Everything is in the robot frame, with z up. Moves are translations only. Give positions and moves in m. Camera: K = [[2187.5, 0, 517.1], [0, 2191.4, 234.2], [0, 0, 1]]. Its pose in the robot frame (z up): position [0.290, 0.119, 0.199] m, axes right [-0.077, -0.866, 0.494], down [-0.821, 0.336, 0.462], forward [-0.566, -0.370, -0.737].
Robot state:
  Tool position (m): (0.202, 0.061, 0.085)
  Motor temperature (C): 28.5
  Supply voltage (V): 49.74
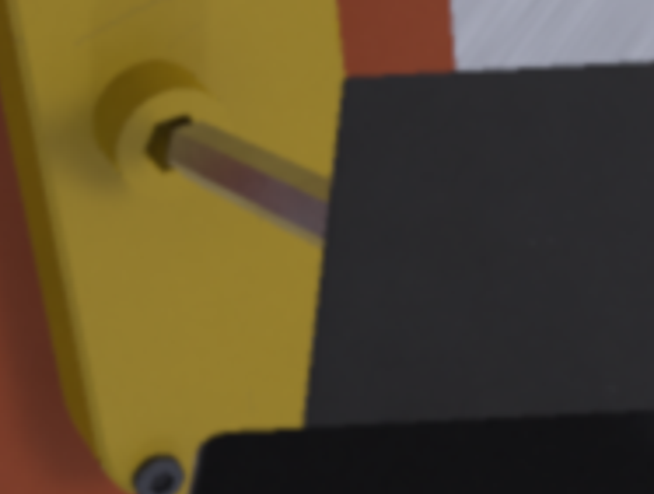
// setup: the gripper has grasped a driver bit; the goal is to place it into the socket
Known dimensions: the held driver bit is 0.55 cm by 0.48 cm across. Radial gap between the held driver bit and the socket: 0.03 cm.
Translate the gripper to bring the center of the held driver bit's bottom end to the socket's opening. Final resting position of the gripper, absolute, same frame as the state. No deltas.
(0.199, 0.061, 0.078)
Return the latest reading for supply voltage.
49.74 V
